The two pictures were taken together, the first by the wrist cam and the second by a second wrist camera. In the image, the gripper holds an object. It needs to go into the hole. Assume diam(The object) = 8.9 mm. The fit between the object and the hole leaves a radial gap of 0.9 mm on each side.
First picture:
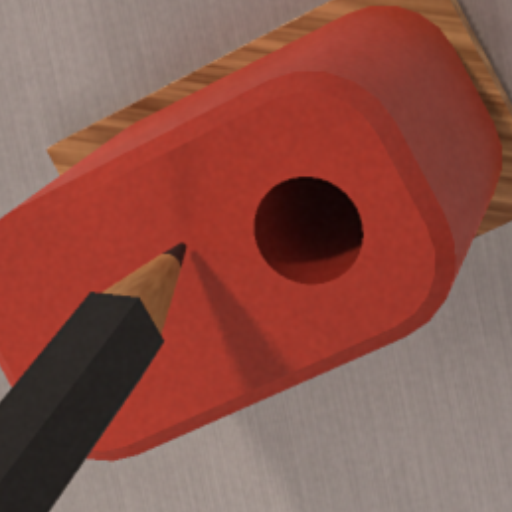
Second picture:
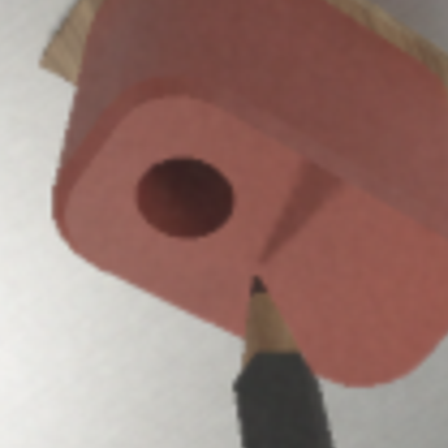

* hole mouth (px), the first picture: (308, 230)
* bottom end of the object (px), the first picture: (182, 246)
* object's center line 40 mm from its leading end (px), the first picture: (41, 434)
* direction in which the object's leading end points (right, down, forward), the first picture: [0.32, -0.29, 0.90]
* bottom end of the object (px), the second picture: (256, 277)
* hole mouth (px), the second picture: (185, 198)
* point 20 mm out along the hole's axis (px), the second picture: (176, 299)
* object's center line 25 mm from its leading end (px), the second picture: (280, 403)
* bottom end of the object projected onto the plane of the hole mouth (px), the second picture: (256, 271)
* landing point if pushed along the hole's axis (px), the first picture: (186, 242)
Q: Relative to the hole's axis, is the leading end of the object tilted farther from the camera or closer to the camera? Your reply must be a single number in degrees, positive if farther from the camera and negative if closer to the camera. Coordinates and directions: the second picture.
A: 2
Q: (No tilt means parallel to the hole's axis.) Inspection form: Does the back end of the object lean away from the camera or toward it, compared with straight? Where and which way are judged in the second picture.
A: The back end leans 2° toward the camera.
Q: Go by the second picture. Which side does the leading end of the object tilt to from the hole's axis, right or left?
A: left
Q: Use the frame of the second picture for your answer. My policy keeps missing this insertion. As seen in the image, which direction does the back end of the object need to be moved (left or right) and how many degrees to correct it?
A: Left, 6 degrees
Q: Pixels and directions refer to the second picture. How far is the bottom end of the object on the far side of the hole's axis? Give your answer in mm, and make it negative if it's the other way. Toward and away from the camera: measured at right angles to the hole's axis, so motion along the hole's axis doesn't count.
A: 9
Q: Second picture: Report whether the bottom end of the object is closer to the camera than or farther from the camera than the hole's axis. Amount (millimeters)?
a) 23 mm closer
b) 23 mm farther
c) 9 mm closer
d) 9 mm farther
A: d
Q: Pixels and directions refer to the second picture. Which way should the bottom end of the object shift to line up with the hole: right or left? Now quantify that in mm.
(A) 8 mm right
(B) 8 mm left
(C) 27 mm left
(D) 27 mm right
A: B
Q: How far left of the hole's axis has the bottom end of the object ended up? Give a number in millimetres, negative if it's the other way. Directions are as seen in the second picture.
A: -8
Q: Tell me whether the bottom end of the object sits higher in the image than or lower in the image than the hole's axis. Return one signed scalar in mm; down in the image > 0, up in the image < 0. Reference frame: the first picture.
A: 2
